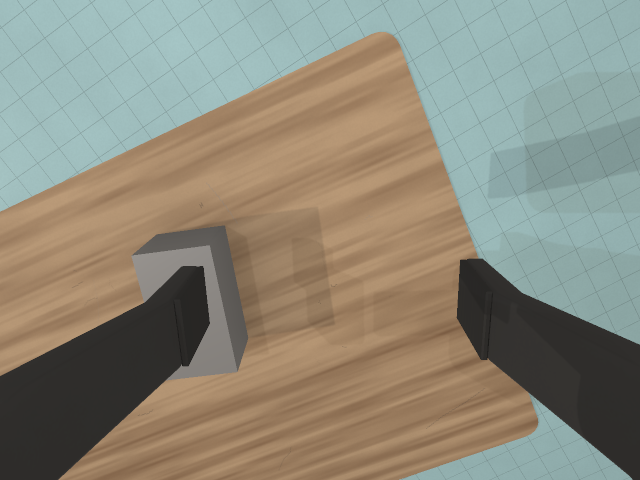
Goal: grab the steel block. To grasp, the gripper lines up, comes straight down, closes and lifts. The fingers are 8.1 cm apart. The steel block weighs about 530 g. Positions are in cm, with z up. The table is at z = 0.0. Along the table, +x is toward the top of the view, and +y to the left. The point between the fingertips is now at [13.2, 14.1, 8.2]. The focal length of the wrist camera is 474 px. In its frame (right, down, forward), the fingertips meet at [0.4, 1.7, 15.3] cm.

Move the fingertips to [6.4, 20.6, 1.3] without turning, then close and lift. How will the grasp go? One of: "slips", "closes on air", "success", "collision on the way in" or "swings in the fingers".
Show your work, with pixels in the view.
Open fingertips: [120, 361] and [279, 358]
Their height above the table: 1.3 cm
Way in: clear.
The fingers overlap it by 1.9 cm from their tips.
Width at the pads: 3.4 cm
Once gripped, the pads press on it head-on.
Weight: about 530 g
Center of mass: [195, 301], 2.9 cm horizontally from the middle of where it's gripped
The pads can hold that.
Answer: success

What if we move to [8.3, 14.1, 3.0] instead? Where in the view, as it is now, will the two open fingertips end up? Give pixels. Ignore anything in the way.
[241, 346] and [418, 342]

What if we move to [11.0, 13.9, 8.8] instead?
[211, 362] and [461, 357]

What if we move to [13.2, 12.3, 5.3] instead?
[272, 264] and [485, 258]
